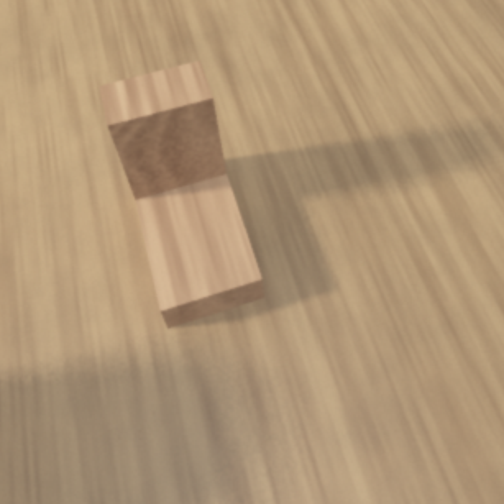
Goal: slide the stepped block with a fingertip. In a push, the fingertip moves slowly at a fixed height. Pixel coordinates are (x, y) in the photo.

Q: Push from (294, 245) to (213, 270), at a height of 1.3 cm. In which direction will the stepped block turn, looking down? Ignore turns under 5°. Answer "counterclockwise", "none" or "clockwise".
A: clockwise

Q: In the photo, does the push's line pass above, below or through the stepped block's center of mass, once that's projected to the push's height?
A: Below it

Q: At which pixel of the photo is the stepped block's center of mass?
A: (180, 184)

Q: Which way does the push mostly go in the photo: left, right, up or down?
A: left
